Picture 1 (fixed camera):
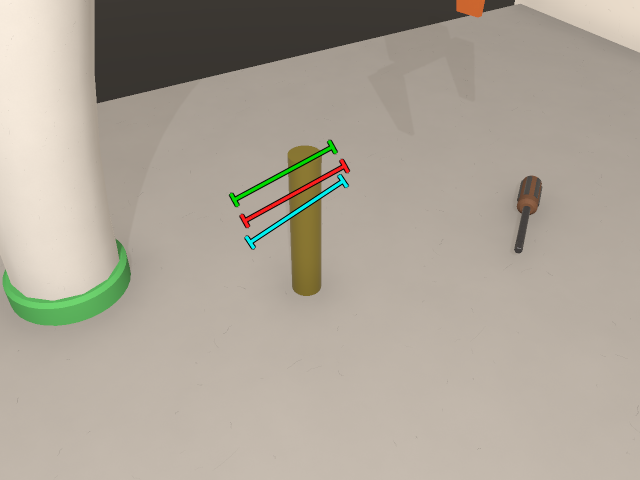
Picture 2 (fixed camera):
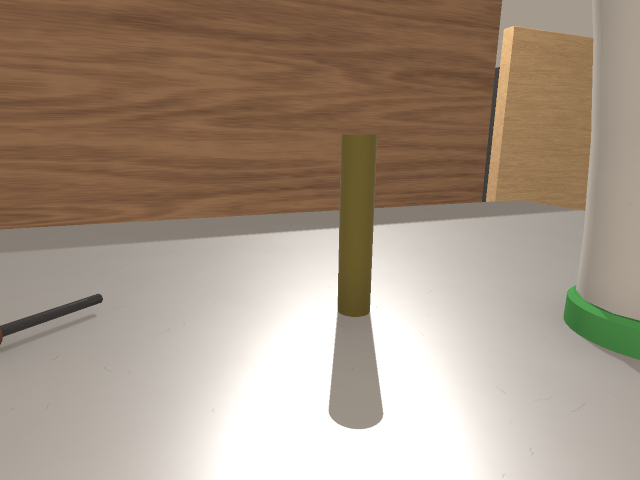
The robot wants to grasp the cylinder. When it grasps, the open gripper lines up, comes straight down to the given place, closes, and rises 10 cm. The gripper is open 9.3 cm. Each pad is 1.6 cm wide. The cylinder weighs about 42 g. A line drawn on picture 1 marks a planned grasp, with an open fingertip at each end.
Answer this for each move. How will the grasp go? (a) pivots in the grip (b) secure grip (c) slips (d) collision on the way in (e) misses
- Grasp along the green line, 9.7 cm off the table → c
